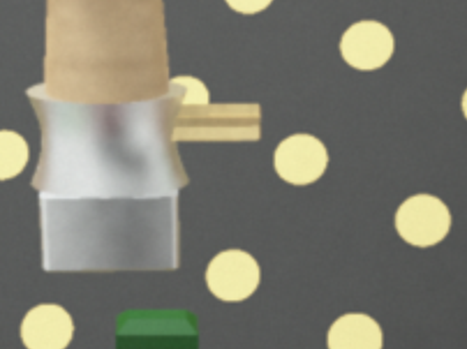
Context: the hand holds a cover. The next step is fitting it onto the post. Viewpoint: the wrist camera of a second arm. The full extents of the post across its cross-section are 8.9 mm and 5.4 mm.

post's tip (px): (157, 314)
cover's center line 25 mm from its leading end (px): (105, 30)
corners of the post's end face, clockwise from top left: (128, 309), (185, 309), (186, 319), (128, 319)
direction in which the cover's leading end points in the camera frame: [0.01, 0.90, 0.44]
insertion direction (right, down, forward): [0.00, 0.89, 0.45]
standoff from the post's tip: 4 mm
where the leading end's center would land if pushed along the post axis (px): (112, 287)
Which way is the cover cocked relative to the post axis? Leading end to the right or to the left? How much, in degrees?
right, 1°
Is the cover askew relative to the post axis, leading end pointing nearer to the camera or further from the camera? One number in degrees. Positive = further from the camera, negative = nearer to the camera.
-1
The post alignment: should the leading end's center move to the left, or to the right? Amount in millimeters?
right, 5 mm
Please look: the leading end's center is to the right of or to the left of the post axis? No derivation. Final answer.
left
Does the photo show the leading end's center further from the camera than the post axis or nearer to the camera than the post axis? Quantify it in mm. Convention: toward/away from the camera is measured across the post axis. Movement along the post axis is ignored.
further, 8 mm
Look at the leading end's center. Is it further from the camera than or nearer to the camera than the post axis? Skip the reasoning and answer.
further
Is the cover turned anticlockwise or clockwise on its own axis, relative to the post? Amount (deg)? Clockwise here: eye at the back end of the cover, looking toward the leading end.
0°
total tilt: 1°
